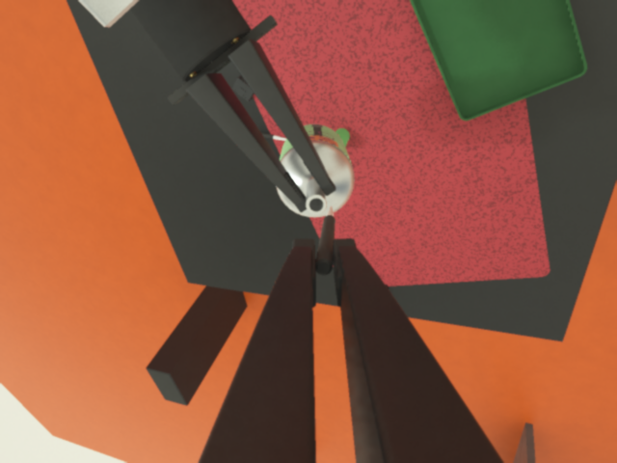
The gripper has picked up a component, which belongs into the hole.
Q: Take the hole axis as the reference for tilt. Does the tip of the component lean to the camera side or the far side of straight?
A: It leans to the far side, by 10°.
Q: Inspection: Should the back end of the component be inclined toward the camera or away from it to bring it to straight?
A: The back end should be inclined 10° away from the camera.
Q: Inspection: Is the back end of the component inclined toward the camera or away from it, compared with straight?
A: The back end is inclined 10° toward the camera.
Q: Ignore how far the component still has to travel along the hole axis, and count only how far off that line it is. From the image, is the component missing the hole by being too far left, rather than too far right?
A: No
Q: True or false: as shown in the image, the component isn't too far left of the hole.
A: True
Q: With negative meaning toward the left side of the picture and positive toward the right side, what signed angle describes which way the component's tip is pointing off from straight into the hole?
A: +3°
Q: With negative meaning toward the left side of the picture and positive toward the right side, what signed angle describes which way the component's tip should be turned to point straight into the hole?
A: -3°
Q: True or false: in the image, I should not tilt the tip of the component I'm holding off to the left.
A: False
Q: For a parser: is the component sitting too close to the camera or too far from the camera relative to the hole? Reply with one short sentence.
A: It is too close to the camera.
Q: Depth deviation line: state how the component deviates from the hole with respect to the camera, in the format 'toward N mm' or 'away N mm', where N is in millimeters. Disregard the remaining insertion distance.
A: toward 8 mm
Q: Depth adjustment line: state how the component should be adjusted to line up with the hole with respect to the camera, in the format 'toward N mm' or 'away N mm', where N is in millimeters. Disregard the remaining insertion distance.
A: away 8 mm
